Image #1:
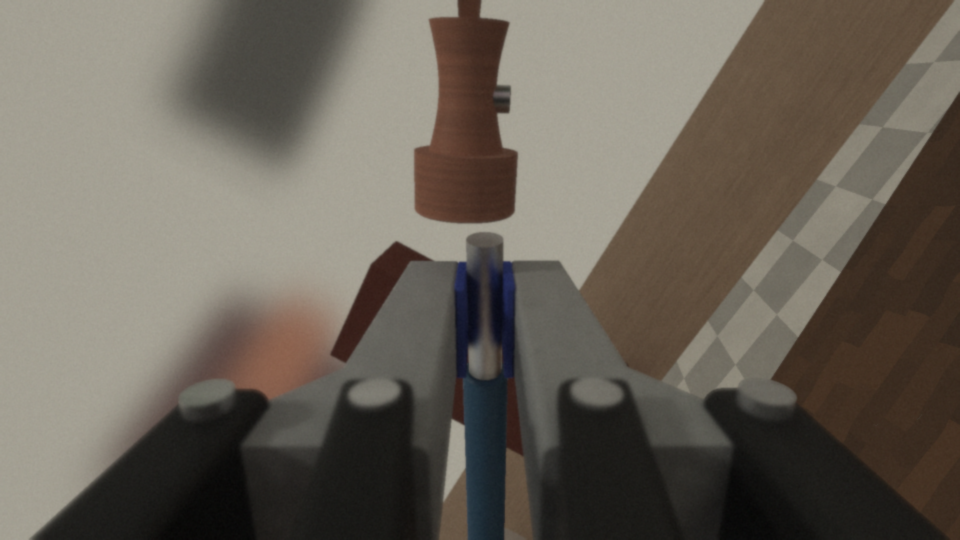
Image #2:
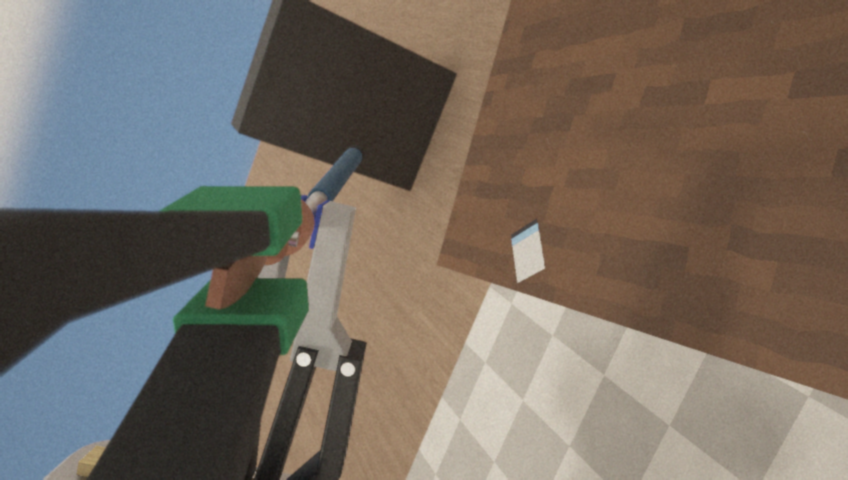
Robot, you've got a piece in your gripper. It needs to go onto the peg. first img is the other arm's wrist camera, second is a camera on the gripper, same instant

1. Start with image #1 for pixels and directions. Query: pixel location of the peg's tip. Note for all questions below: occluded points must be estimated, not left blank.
[484, 239]

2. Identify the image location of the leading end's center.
[464, 210]

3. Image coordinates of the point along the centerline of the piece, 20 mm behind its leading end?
[467, 85]

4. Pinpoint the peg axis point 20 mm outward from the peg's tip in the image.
[484, 120]

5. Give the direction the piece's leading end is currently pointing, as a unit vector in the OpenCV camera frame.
[-0.03, 0.94, 0.34]

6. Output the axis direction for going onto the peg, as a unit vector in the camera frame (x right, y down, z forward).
[0.01, 0.89, 0.46]

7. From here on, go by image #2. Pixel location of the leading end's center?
[286, 221]

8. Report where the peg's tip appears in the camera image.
[300, 222]

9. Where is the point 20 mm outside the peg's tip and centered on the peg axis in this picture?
[284, 243]

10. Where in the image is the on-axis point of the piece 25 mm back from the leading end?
[268, 239]

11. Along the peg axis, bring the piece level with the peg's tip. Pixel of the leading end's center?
[290, 217]

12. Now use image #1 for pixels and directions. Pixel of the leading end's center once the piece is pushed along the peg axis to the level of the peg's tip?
[465, 237]

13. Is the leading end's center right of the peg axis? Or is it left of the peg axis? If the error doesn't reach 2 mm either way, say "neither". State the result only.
Left

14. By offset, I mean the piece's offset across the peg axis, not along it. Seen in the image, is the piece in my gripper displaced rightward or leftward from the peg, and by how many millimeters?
Leftward, 3.3 mm

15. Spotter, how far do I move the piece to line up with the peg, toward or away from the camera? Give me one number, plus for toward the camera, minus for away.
+1.1 mm

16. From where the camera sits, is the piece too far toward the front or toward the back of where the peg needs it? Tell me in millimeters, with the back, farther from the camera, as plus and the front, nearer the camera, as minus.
+1.1 mm

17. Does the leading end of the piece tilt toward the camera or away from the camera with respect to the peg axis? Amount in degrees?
7° toward

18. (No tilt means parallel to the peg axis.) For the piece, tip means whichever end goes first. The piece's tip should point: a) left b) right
b

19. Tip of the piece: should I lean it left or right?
Right.
